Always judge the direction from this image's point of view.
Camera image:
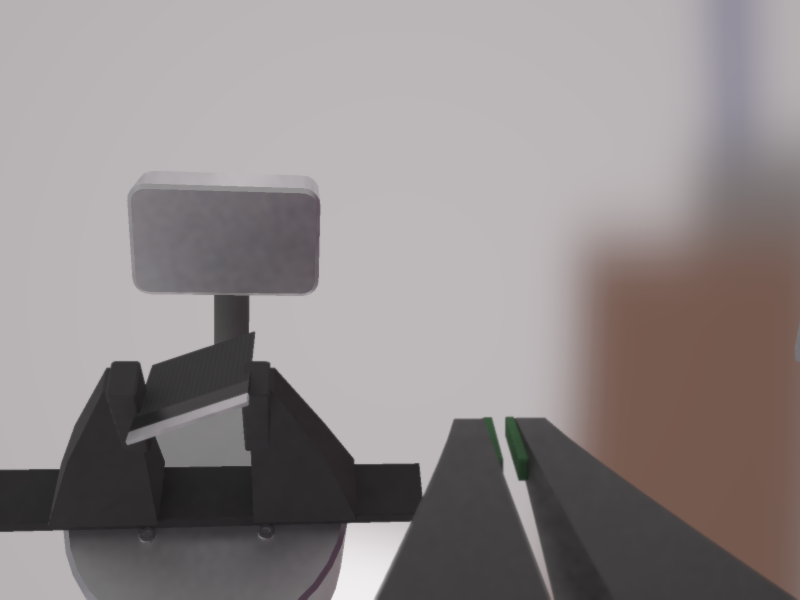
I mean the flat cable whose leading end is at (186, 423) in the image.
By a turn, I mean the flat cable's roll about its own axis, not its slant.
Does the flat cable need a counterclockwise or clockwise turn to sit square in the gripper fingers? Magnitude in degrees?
21 degrees clockwise
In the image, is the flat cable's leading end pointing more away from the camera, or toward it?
Toward
